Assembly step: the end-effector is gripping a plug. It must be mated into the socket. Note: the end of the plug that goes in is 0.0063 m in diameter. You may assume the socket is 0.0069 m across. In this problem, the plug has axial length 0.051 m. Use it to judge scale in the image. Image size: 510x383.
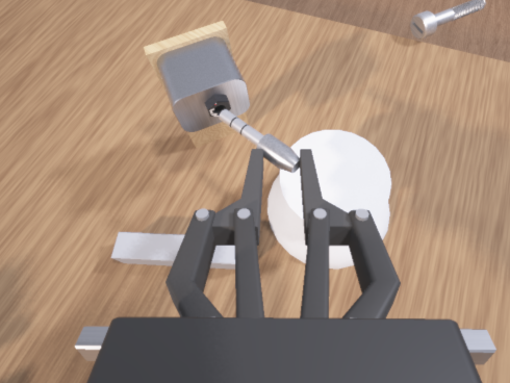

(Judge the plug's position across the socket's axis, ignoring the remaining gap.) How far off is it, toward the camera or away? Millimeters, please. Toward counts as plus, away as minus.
+3.4 mm
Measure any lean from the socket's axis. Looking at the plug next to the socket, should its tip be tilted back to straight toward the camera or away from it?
Its tip should be tilted back toward the camera.
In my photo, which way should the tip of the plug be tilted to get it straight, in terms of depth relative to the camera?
Toward the camera
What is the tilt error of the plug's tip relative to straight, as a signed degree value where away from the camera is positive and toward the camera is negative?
+2.5°
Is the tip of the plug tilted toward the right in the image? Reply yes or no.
no
